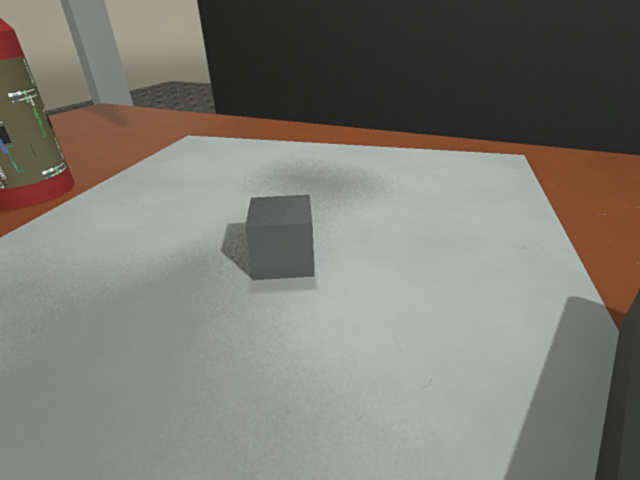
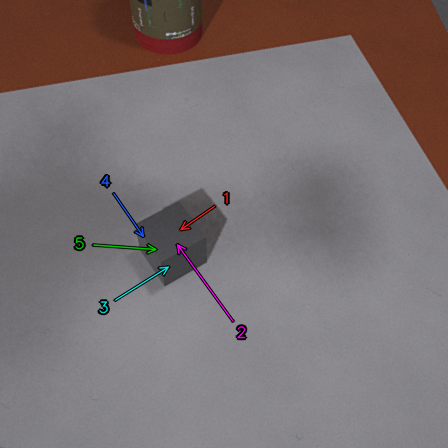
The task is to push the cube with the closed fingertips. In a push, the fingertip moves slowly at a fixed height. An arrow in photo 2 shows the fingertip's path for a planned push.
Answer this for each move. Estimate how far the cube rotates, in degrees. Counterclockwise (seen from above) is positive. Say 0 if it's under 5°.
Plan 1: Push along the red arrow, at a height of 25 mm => 0
